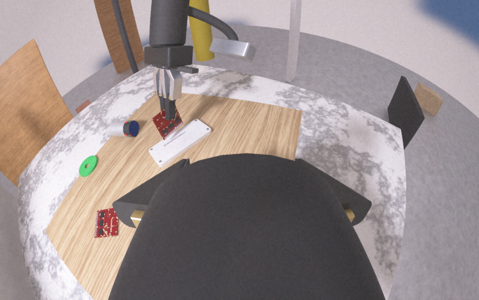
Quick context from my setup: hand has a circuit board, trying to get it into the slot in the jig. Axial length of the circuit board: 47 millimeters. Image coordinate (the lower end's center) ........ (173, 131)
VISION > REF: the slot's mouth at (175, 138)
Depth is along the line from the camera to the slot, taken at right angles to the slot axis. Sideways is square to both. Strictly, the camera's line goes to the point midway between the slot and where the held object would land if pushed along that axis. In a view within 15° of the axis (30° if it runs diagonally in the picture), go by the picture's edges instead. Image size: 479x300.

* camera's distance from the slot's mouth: 31.6 cm
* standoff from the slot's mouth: 13 mm
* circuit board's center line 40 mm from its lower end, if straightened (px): (166, 112)
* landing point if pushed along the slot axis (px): (175, 137)
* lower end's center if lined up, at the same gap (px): (172, 132)

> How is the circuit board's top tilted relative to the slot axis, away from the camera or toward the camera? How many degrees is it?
0 degrees

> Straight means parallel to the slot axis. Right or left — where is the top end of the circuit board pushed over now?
It is pushed over to the left.

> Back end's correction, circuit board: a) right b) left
a

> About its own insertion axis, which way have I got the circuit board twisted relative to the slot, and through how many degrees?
Counterclockwise, through 10 degrees.

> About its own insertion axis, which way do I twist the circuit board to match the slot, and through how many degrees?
Clockwise, through 10 degrees.

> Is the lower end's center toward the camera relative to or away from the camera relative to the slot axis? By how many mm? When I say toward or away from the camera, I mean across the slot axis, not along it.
Can't tell exactly from this view: somewhere between 6 mm toward and 6 mm away. I'd look again from closer, or from another side.
